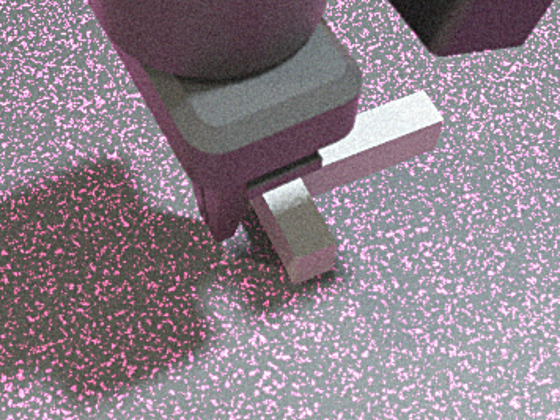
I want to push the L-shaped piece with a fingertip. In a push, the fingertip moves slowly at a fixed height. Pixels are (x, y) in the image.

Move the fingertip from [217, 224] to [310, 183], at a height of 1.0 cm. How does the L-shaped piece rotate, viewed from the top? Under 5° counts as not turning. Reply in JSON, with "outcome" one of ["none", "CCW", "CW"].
{"outcome": "none"}
